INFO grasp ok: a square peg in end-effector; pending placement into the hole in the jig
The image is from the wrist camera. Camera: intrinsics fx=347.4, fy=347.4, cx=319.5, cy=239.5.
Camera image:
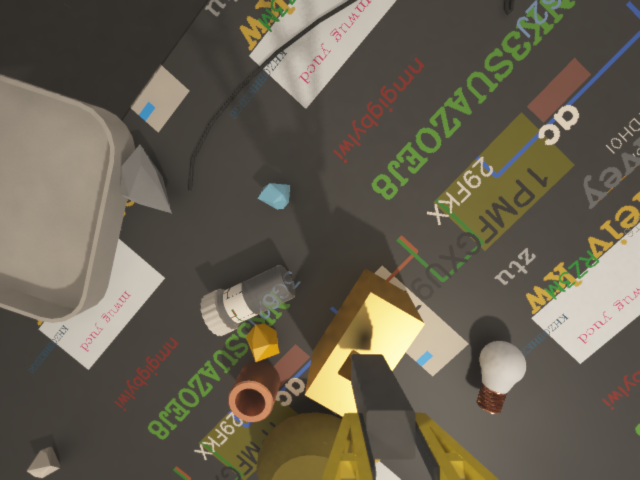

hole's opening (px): (357, 369)
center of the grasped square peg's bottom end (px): (367, 370)
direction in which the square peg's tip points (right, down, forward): [0.00, 0.00, 1.00]
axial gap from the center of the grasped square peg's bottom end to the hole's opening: 12 mm
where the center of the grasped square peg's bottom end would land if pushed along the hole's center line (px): (365, 356)
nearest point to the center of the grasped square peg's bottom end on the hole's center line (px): (358, 383)

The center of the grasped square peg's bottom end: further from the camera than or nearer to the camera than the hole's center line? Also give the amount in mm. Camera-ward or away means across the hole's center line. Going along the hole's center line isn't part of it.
6 mm nearer

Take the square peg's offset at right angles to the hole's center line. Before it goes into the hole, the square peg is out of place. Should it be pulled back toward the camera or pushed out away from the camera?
Pushed out

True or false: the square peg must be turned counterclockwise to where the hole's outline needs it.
False

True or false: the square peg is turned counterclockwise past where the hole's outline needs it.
True

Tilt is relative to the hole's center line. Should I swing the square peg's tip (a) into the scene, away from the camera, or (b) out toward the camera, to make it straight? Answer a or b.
b
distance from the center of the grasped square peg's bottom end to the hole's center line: 8 mm
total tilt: 11 deg
